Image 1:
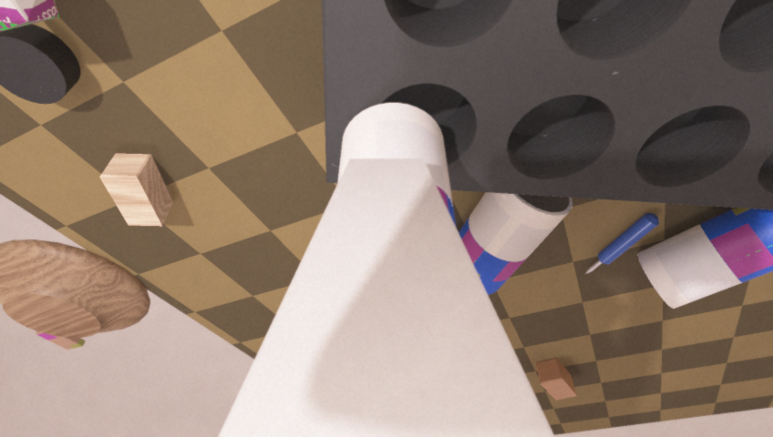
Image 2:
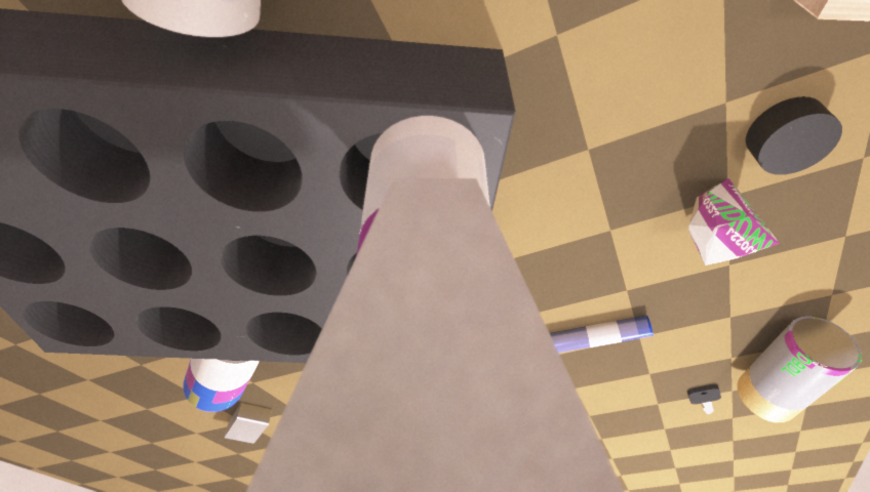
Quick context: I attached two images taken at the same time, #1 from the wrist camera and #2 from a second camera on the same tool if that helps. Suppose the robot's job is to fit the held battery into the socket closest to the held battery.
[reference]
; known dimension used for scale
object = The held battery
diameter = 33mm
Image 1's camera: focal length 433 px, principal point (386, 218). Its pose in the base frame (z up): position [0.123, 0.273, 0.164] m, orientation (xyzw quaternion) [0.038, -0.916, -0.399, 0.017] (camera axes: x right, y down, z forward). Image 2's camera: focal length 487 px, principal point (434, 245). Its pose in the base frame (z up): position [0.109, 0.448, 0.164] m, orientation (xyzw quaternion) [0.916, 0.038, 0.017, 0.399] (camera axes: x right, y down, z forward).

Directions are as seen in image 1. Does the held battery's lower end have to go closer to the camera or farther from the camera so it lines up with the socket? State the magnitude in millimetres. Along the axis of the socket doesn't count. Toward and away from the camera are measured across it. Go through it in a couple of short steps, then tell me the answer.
Image 1: tip at (392, 146), socket at (423, 131)
Image 2: tip at (427, 164), socket at (395, 179)
Let g be the gap along the axis, d the offset away from image 1's camera, and s the offset to the right in image 1
s ≈ -10.2 mm
In image 1 it looks 3.6 mm out along the axis: 0.59 g + 0.81 d + 0.05 s = 3.6
In image 2 it looks -5.3 mm out along the axis: 0.64 g - 0.75 d + 0.16 s = -5.3
Solving: g = 0.1 mm, d = 5.0 mm
Answer: 5.0 mm closer
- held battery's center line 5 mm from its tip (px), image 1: (393, 155)
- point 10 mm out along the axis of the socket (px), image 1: (425, 150)
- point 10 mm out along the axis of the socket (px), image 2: (393, 202)
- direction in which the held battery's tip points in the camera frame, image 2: [0.00, -0.73, 0.68]
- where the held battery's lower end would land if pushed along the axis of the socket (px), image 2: (427, 164)
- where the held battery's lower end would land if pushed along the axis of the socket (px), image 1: (392, 145)
